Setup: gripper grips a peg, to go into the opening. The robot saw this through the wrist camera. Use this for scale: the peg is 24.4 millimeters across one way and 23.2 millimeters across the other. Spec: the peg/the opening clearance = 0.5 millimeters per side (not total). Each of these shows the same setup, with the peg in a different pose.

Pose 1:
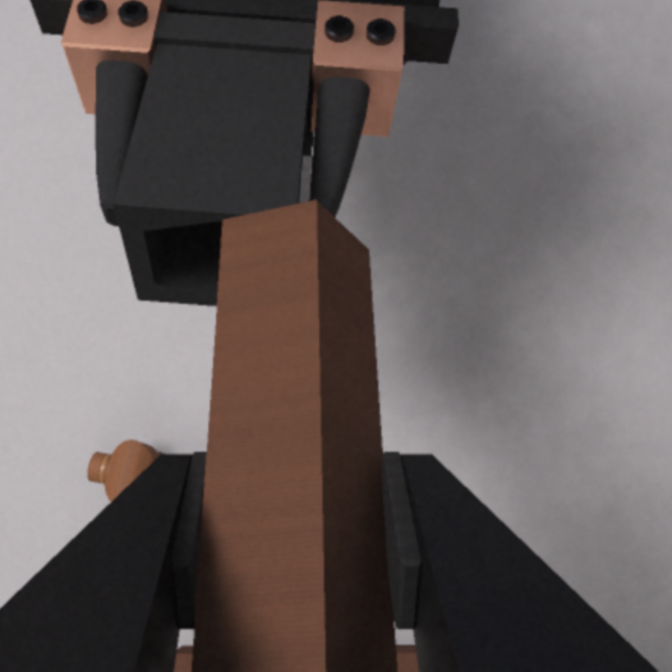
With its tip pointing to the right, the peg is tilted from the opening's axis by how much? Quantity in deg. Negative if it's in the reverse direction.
-4

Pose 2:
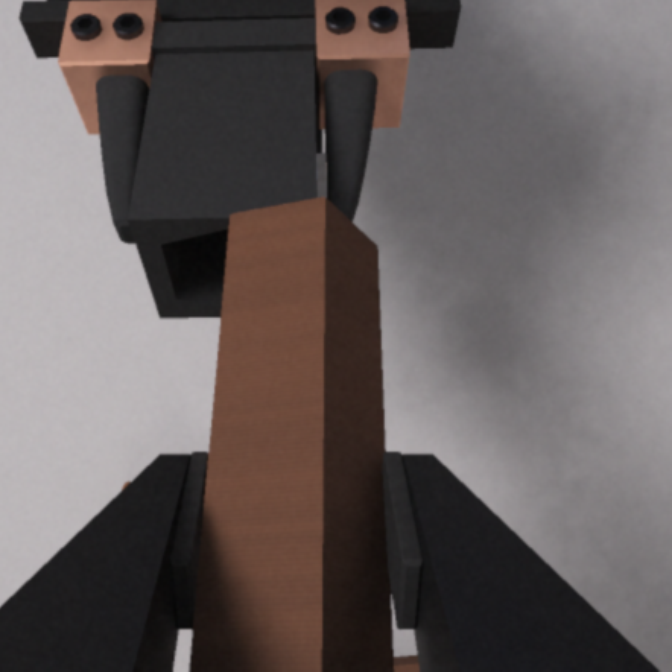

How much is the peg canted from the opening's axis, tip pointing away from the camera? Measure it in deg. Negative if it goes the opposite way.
-3

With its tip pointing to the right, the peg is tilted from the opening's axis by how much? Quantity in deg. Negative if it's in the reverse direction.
1

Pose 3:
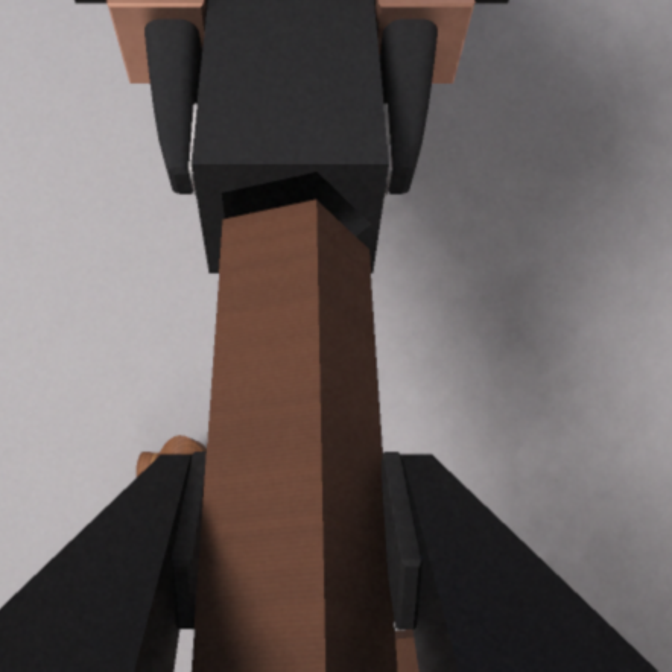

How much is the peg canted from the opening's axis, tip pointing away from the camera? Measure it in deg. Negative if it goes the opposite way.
0

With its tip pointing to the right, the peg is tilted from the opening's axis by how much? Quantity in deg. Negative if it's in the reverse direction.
0

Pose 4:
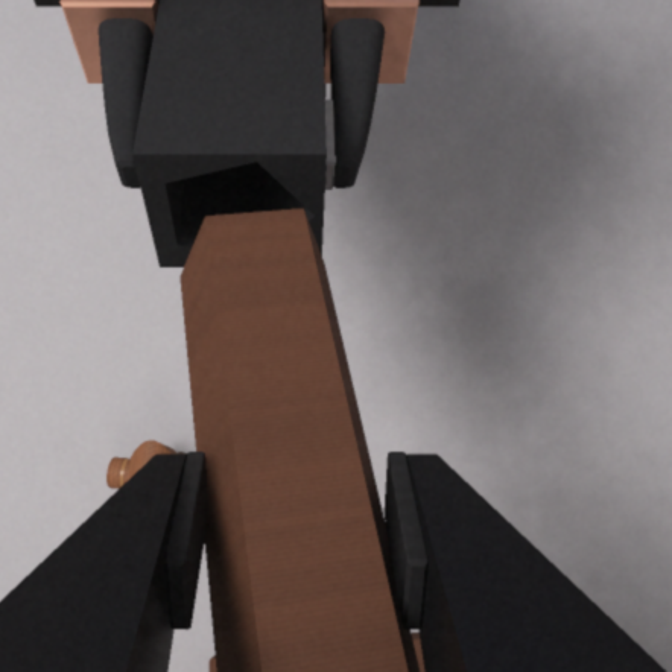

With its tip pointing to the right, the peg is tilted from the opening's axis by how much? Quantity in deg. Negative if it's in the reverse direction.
-9

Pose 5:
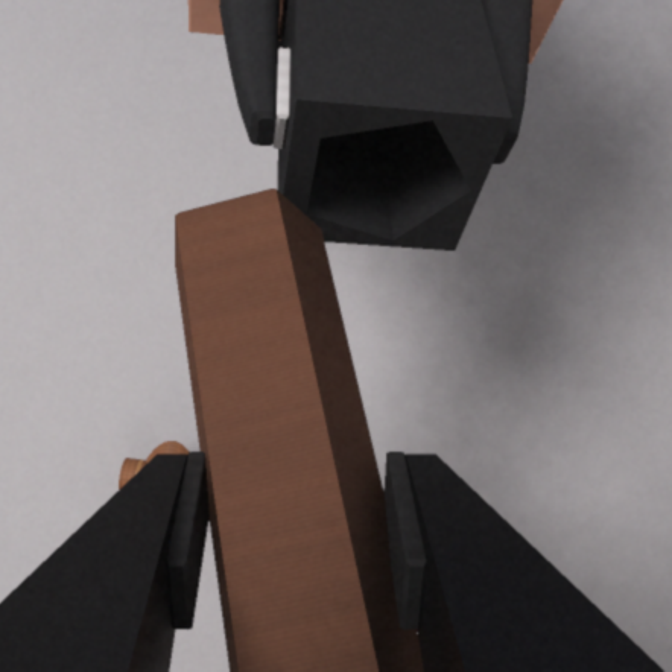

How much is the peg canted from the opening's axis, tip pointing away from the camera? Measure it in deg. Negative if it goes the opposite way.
-11

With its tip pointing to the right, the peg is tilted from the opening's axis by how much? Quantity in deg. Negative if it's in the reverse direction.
-10

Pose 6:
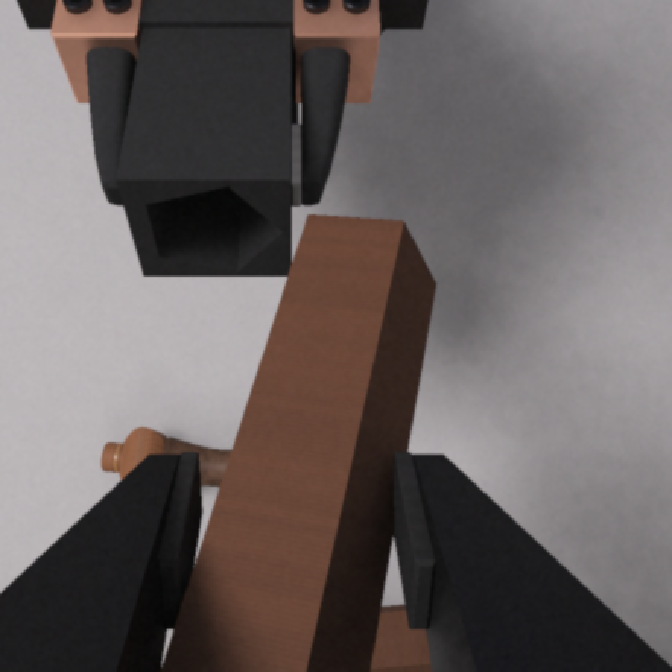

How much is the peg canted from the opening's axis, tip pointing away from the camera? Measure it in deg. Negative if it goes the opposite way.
3

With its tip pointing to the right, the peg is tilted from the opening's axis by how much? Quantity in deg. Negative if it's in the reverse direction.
14

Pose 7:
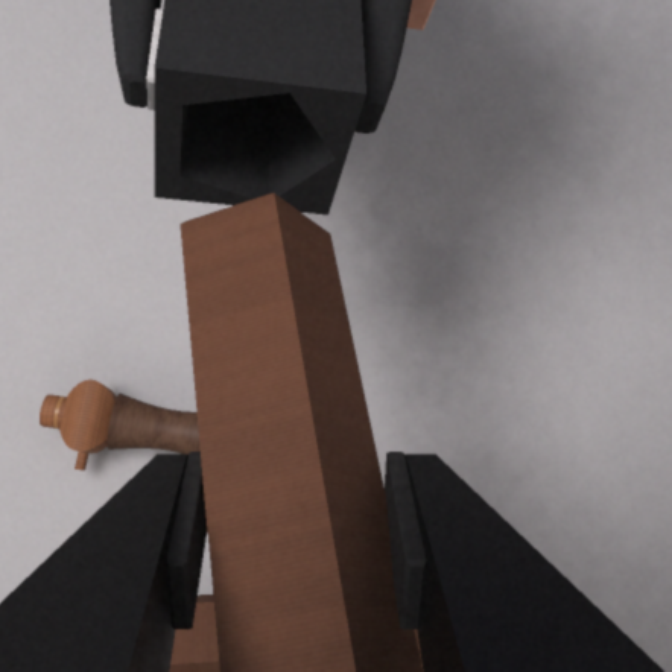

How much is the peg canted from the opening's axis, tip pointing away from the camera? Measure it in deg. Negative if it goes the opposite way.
-1

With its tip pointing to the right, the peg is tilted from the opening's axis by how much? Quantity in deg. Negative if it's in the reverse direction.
-9

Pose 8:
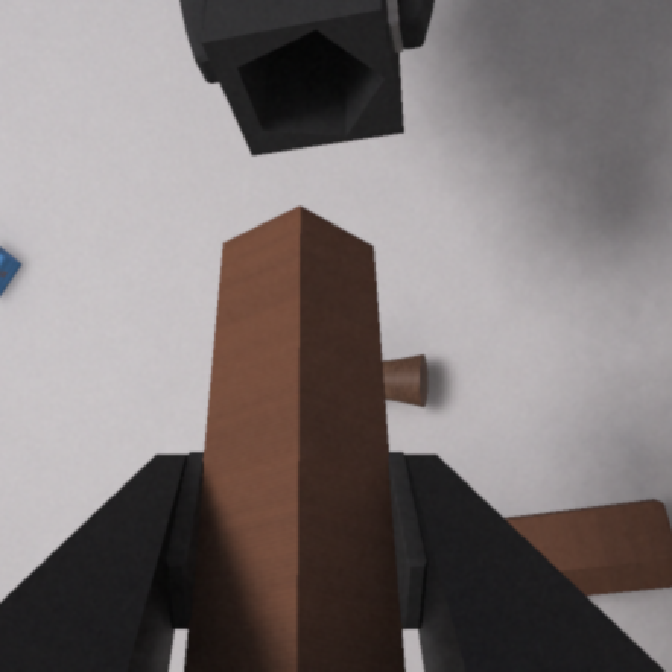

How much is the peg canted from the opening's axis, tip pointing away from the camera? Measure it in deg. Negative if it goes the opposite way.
7

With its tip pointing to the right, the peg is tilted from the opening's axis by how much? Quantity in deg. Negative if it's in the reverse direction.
-1
